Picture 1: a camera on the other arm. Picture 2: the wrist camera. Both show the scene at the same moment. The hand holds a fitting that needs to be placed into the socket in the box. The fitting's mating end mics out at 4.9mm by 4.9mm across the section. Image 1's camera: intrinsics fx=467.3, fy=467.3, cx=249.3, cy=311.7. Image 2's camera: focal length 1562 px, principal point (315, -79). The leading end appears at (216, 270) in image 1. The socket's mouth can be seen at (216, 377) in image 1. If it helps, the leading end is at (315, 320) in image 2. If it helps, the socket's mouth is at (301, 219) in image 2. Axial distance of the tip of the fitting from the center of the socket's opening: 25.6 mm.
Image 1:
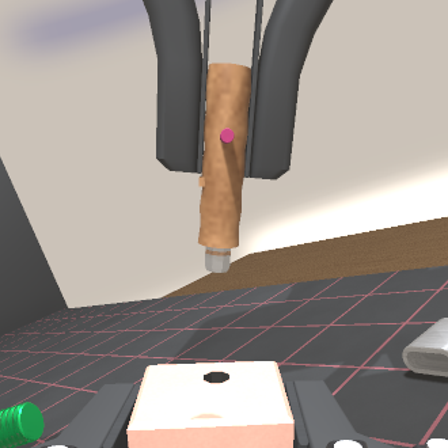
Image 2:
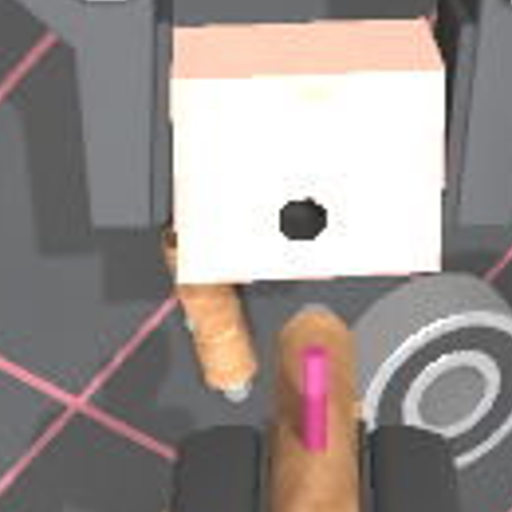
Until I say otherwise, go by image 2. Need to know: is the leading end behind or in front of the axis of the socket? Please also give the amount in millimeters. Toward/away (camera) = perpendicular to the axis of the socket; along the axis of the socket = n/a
in front, 3.7 mm

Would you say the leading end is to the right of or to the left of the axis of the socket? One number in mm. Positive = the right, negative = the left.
-0.3

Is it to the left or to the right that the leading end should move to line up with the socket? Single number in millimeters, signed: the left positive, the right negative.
-0.3

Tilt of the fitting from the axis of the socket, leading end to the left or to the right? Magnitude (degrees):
right, 5 deg

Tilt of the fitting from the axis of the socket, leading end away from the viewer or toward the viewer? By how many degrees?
away, 1 deg
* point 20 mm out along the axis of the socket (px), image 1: (213, 292)
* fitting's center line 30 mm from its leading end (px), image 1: (227, 107)
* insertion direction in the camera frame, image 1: [0.01, 0.95, 0.33]
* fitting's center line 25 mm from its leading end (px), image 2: (315, 488)
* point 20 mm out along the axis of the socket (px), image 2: (317, 318)
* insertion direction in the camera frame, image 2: [-0.09, -0.34, 0.93]
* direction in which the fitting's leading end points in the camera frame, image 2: [0.00, -0.34, 0.94]
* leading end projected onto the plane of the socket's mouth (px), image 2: (295, 193)
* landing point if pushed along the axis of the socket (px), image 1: (220, 384)

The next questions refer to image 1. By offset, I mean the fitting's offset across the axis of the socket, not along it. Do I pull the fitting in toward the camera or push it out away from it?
Push it out away from the camera, 3.6 mm.

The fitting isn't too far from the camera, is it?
No, it isn't.
